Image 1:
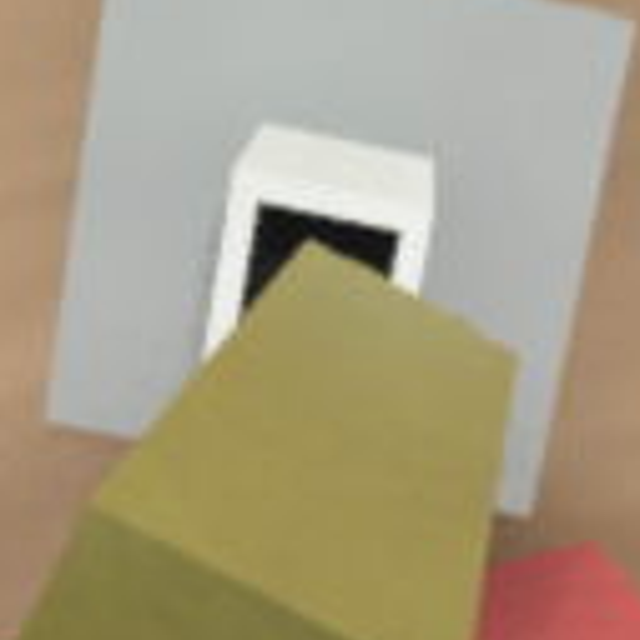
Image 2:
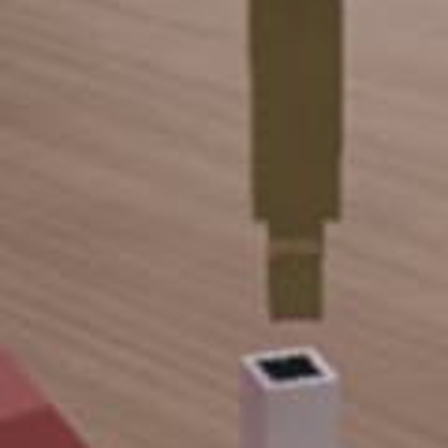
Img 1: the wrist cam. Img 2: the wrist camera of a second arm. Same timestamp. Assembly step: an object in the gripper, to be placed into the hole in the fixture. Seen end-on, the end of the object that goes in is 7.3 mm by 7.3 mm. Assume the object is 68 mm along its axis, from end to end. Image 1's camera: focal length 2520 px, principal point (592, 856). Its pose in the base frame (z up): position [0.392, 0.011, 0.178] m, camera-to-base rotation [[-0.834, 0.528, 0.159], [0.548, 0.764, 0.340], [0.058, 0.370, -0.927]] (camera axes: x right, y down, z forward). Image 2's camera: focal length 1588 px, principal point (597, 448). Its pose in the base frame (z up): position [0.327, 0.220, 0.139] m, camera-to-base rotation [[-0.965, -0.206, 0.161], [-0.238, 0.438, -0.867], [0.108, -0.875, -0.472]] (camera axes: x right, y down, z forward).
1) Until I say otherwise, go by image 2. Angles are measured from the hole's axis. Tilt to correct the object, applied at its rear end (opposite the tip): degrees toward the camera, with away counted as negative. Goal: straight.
3°
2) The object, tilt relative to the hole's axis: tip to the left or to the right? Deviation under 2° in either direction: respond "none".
none
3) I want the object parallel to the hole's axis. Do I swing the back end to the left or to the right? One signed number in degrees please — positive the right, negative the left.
1
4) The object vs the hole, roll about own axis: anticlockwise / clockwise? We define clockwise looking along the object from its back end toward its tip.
clockwise
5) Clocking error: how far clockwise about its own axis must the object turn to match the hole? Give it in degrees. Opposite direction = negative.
-17
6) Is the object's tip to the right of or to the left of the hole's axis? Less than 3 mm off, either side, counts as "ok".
ok
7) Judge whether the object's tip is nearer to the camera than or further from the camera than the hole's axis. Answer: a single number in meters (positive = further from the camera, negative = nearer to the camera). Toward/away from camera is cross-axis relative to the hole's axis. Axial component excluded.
-0.0041
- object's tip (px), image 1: (381, 353)
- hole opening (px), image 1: (317, 287)
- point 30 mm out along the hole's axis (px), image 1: (288, 394)
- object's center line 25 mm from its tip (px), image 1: (335, 451)
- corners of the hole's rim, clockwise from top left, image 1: (259, 203), (398, 233), (372, 369), (236, 341)
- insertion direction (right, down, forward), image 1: [-0.06, -0.37, 0.93]
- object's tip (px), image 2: (294, 312)
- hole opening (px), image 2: (289, 368)
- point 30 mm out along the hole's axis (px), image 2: (293, 170)
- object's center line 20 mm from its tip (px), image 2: (294, 173)
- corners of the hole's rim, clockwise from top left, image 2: (254, 360), (304, 353), (324, 375), (273, 383)
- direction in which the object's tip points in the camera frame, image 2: [-0.08, 0.90, 0.43]
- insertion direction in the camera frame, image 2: [-0.11, 0.87, 0.47]
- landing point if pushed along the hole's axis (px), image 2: (293, 380)
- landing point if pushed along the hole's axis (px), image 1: (385, 318)
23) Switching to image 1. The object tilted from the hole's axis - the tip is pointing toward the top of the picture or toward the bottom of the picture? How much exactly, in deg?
1° down
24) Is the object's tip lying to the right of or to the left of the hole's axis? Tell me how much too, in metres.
0.0037 m right
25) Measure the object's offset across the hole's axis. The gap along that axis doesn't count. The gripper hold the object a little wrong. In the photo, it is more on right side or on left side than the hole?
Right side
